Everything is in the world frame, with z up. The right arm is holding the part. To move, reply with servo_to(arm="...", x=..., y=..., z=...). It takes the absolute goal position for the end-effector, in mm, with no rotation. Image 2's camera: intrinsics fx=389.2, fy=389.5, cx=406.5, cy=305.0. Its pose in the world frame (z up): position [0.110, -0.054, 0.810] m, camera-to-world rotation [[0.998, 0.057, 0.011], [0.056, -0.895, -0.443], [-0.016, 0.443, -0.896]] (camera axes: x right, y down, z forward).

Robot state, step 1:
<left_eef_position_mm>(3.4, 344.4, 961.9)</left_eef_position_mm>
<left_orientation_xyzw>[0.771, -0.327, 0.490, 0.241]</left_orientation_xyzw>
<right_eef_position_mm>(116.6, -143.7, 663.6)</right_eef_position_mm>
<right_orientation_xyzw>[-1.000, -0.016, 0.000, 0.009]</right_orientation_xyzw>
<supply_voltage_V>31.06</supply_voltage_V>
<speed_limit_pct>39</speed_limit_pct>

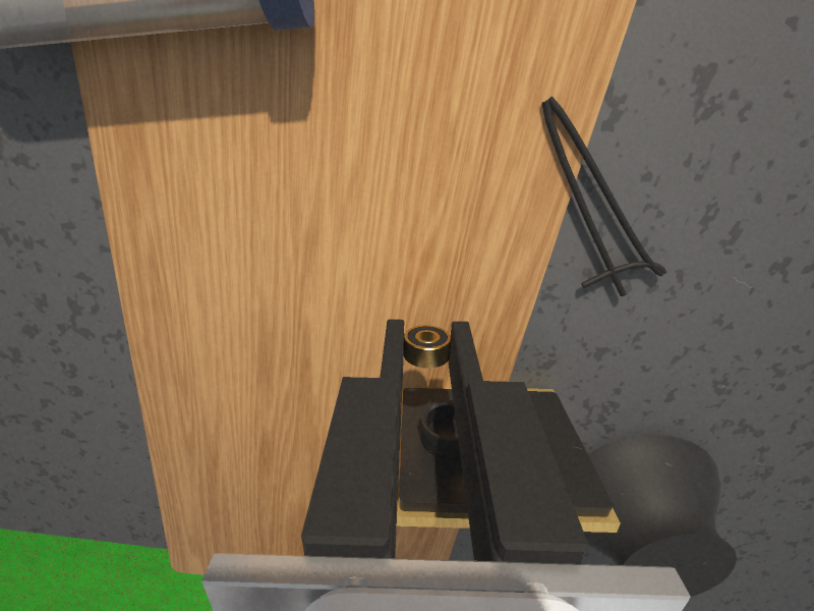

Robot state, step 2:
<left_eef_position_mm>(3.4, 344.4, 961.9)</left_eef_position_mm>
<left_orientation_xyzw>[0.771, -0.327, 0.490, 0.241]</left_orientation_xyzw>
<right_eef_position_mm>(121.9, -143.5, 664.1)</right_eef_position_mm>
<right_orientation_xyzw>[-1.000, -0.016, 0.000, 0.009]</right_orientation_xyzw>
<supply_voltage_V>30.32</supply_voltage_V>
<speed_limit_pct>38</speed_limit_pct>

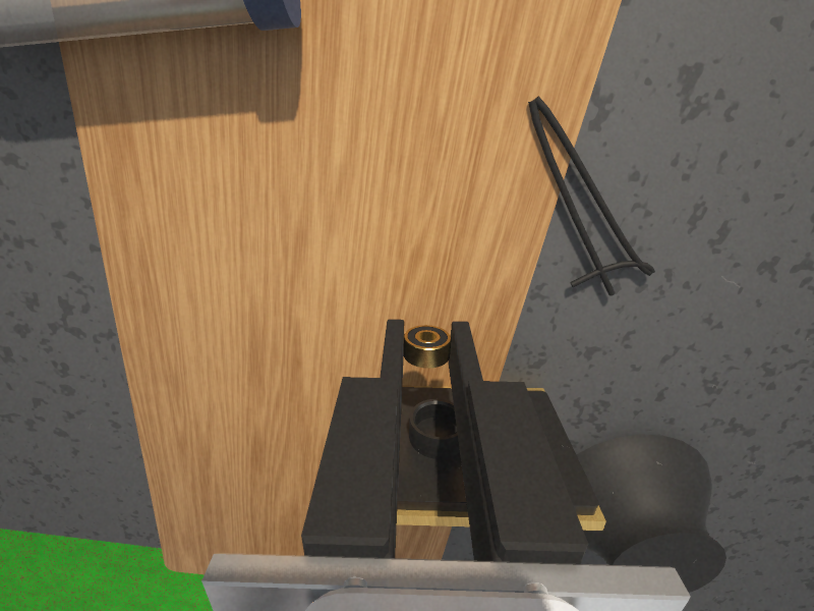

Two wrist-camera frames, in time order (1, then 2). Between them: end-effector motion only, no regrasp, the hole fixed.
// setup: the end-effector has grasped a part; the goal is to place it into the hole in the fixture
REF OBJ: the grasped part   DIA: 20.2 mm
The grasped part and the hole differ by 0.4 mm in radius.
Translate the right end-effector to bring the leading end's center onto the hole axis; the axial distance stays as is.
servo_to(arm="right", x=128.3, y=-143.3, z=671.8)
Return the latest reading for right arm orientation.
[-1.000, -0.016, 0.000, 0.009]
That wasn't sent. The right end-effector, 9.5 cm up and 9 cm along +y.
servo_to(arm="right", x=121.9, y=-53.5, z=759.1)
